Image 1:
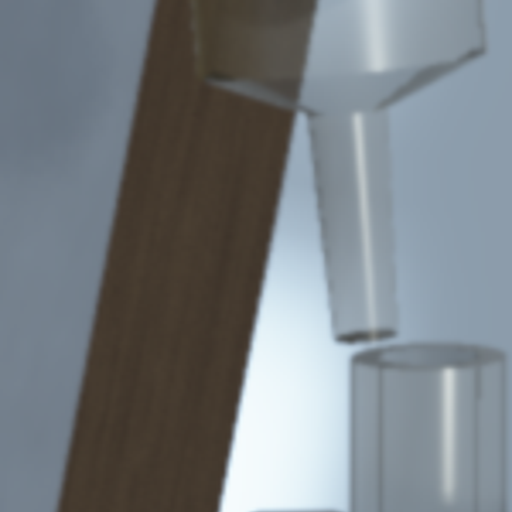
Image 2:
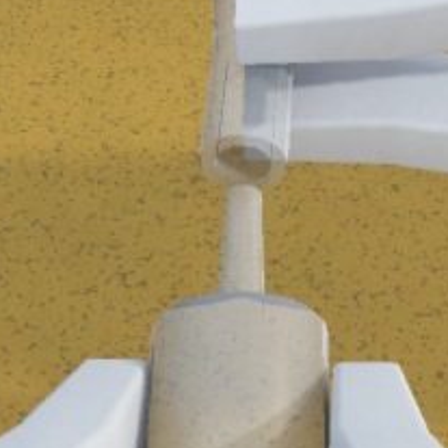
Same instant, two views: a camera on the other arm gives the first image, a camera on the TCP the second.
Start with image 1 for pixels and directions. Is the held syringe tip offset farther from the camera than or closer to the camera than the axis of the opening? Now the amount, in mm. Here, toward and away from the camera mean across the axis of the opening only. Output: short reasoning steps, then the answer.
Image 1: tip at x=366, y=336, opening at x=429, y=356
Image 2: tip at x=243, y=194, opening at x=243, y=163
Let g be the gap along the axis, d the offset away from image 1's camera, and s the offset to the right in image 1
s ≈ -4.0 mm
In image 1 it looks 1.3 mm out along the axis: 0.99 g + 0.17 d = 1.3
In image 2 it looks 0.3 mm across the axis (right is positive): -0.98 d - 0.21 s = 0.3
Solving: g = 1.2 mm, d = 0.6 mm
=> 0.6 mm farther
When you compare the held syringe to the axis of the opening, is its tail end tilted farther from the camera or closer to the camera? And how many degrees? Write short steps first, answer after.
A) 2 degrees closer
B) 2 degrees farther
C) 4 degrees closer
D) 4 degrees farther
If it were straight, the held syringe would be seen about 81° from end-on
It's seen about 79° from end-on
Its tail end leans 81 - 79 = 2° closer to the camera, so its tip points farther from the camera
=> A
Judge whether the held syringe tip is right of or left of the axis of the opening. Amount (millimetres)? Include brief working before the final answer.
Tip at x=366, y=336, opening at x=429, y=356
Gap along the axis ≈ 1.2 mm
Pushed straight in, it lands at x=365, y=355
Its miss has a component of 63.1 px left
Scale that way ≈ 15.6 px/mm
Offset = 63.1 / 15.6 = 4.0 mm
=> 4.0 mm left
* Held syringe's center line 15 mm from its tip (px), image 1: x=347, y=104
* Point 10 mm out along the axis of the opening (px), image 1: x=429, y=199
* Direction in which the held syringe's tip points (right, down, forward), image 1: [0.08, 1.00, -0.01]
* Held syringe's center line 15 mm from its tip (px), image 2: x=240, y=312
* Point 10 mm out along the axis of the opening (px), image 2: x=236, y=236
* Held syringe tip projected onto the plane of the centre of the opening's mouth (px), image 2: x=244, y=186
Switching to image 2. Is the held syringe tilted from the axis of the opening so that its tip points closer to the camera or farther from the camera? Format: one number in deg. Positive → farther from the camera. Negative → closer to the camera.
-4
